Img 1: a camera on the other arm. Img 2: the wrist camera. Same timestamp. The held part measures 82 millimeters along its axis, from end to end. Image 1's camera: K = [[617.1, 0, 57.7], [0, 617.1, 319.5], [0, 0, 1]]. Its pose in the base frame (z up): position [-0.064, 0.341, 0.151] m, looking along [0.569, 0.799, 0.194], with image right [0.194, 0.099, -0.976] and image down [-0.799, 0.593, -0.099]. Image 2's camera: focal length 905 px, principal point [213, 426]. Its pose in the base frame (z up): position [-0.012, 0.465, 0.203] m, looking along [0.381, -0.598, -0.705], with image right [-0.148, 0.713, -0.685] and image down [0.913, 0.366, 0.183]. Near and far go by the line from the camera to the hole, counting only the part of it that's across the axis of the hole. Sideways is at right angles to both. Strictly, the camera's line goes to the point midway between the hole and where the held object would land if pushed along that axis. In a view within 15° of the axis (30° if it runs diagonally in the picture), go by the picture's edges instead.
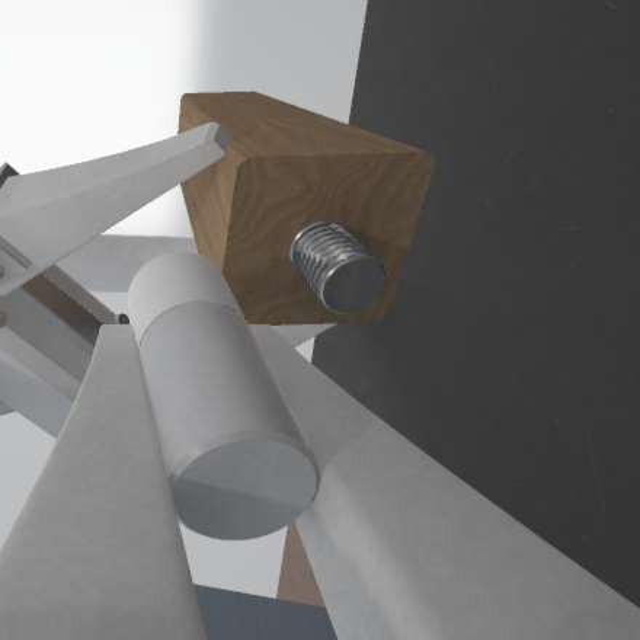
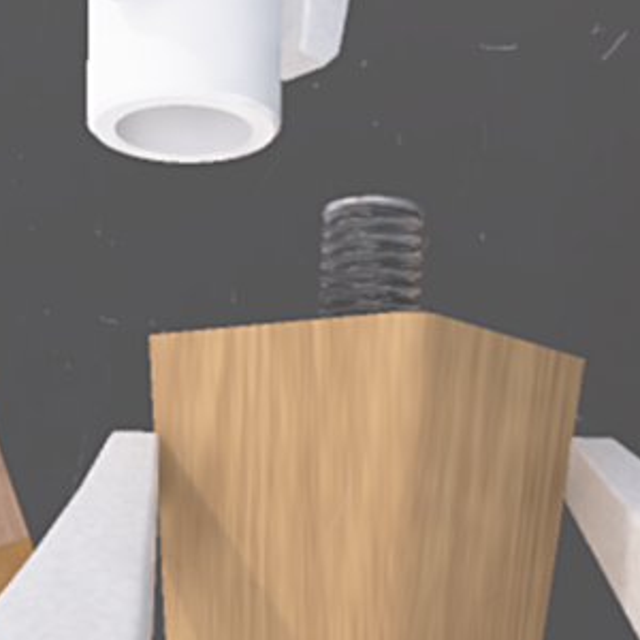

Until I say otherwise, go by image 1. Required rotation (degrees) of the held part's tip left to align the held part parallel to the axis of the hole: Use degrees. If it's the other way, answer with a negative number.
1
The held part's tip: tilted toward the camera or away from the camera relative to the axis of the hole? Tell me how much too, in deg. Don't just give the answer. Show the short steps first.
Tip at [353, 286]
50 mm back along its center line: [252, 173]
If it were straight, that would be at [259, 179]
The difference has a component of 8.8 px toward the camera
At about 4.21 px/mm, that's 8.8 / 4.21 = 2.1 mm
Its back end leans asin(2.1 / 50) = 2° that way, so its tip points away from the camera
=> away, 2°
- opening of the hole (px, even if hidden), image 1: [176, 295]
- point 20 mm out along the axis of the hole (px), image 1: [157, 240]
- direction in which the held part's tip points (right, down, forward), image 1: [0.03, 0.54, -0.84]
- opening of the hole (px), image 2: [184, 132]
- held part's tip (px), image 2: [373, 209]
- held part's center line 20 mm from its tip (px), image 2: [363, 414]
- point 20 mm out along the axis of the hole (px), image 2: [180, 394]
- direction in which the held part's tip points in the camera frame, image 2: [0.05, -1.00, 0.04]
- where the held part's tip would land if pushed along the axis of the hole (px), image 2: [373, 206]
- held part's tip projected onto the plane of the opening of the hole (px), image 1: [354, 287]
